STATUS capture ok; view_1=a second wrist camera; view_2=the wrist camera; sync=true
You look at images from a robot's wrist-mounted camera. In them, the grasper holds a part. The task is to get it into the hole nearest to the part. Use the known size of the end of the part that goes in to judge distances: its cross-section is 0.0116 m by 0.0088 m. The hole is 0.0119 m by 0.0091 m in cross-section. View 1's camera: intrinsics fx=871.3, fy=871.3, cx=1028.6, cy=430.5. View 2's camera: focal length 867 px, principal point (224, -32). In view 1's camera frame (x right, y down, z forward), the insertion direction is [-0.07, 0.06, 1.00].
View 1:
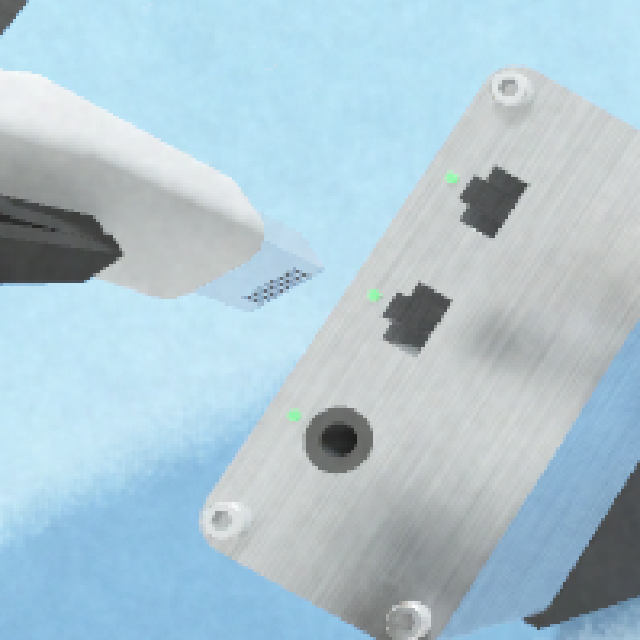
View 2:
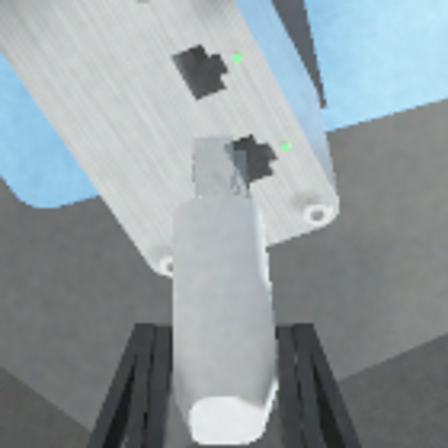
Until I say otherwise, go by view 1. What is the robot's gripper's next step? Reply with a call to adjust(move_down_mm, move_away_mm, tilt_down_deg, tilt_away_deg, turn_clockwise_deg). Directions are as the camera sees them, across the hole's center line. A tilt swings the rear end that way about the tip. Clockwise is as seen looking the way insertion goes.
adjust(0.6, -2.8, 5, 2, -25)
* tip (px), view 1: (276, 272)
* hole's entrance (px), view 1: (417, 319)
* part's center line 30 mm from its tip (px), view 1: (81, 188)
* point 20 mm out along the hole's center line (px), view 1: (335, 294)
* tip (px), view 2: (213, 160)
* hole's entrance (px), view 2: (198, 72)
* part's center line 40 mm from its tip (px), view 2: (225, 380)
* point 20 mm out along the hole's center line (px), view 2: (198, 136)
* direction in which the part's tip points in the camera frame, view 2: [-0.05, -0.54, 0.84]
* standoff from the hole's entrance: 28.2 mm
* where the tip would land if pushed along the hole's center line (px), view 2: (211, 67)
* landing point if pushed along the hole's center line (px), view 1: (402, 311)
